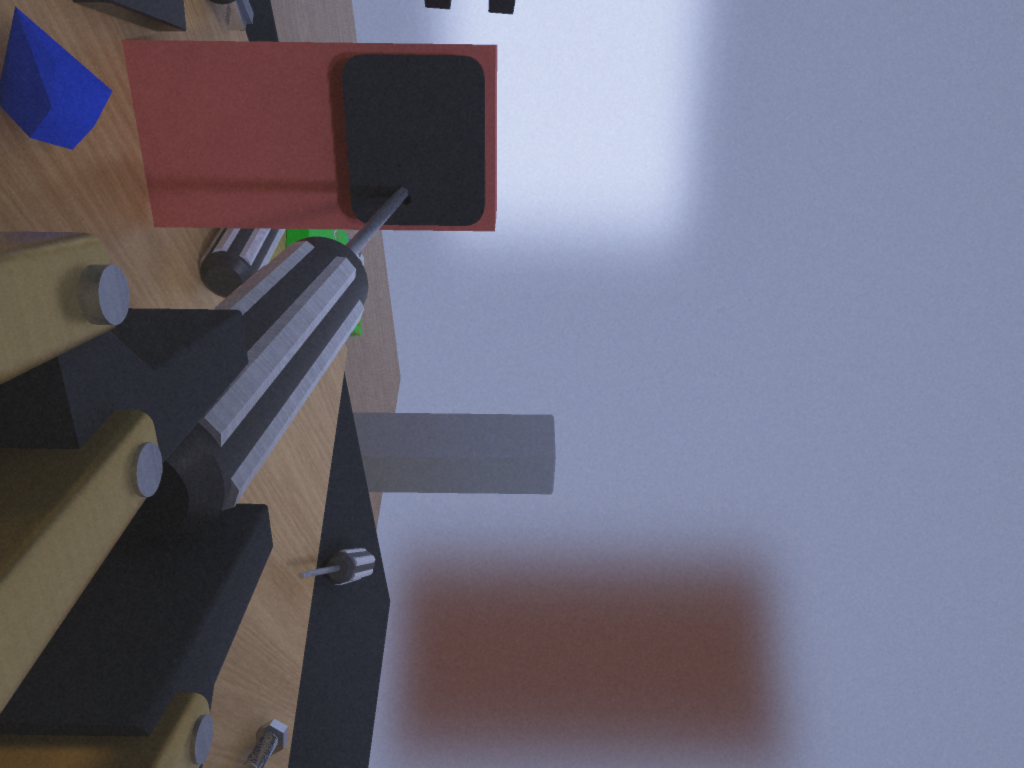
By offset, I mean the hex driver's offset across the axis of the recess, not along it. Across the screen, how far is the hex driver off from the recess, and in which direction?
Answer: 1 mm to the left

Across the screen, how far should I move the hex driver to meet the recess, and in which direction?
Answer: 1 mm to the right

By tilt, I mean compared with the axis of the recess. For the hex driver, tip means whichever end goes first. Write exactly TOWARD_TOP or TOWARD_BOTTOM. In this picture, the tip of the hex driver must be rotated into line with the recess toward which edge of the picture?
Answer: TOWARD_BOTTOM

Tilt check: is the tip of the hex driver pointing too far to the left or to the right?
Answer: right

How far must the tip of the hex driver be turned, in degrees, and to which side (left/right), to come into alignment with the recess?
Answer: 4 degrees, left

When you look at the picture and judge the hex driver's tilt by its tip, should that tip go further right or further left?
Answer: The tip should go further left.

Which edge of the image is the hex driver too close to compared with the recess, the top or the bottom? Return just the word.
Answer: top

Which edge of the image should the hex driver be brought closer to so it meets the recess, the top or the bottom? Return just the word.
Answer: bottom
